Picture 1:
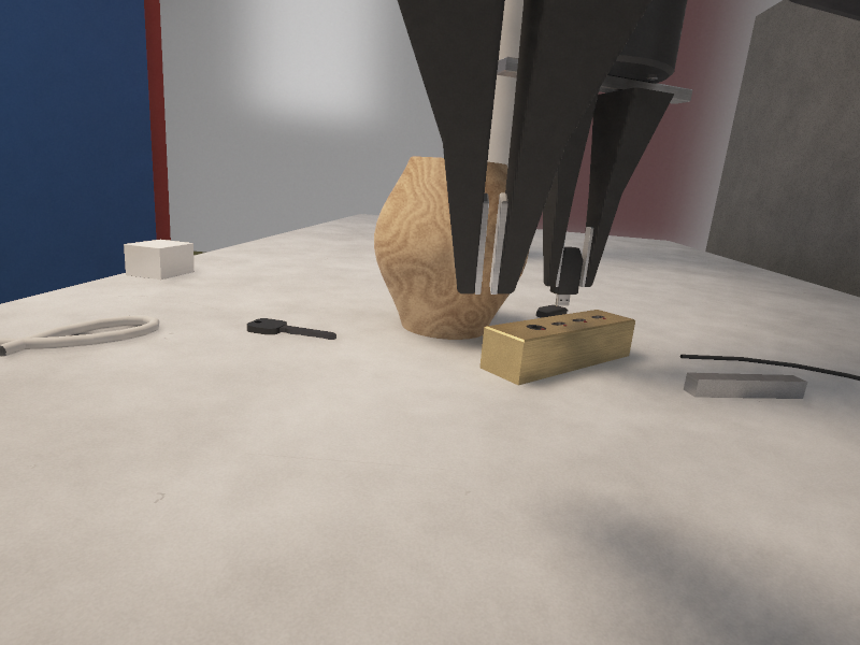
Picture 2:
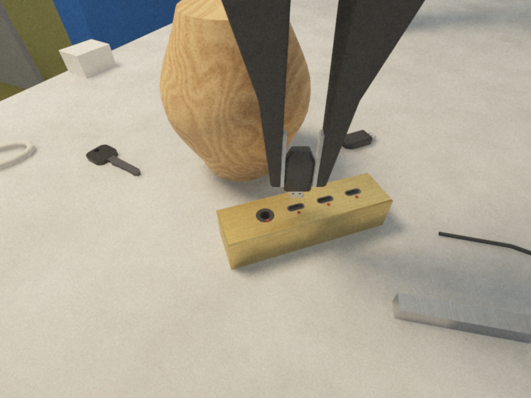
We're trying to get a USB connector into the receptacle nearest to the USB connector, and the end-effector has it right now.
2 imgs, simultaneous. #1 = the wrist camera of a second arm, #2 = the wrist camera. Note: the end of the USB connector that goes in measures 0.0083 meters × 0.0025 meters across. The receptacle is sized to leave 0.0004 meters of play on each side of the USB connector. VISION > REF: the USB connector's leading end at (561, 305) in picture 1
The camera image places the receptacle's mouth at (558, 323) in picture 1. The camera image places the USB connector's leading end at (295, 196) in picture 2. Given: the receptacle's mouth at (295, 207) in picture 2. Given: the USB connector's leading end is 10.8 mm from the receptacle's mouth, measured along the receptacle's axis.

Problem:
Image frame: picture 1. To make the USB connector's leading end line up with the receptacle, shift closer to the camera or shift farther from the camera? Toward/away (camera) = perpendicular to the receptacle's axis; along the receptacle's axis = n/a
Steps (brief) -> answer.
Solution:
Picture 1: lower end at (561, 305), receptacle at (558, 323)
Picture 2: lower end at (295, 196), receptacle at (295, 207)
Let g be the gap along the axis, d the offset away from picture 1's camera, and s the offset to the right in picture 1
s ≈ 0.4 mm
In picture 1 it looks 10.0 mm out along the axis: 0.97 g + 0.24 d = 10.0
In picture 2 it looks 5.9 mm out along the axis: 0.68 g + 0.65 d - 0.33 s = 5.9
Solving: g = 10.8 mm, d = -2.0 mm
So: Farther
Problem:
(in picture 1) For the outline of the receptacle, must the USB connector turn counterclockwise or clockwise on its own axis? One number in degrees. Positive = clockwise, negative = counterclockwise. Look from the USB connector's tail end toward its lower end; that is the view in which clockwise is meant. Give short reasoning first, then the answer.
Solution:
Across its lower end, its midline runs from (555, 305) to (568, 305)
Matched to the receptacle, that would run from (557, 306) to (566, 305)
So it's rolled about 19° clockwise
So: -19
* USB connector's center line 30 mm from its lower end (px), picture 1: (570, 250)
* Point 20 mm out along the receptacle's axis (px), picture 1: (563, 288)
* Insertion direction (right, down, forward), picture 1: [-0.08, 0.96, 0.26]
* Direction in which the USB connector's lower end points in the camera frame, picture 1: [-0.08, 0.96, 0.26]
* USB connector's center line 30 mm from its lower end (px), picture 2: (300, 151)
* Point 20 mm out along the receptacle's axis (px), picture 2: (298, 181)
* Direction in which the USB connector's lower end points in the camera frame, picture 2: [0.00, 0.69, 0.72]
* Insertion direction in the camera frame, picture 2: [0.00, 0.69, 0.72]
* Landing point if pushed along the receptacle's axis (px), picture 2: (294, 209)
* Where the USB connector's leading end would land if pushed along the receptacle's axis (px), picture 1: (559, 324)
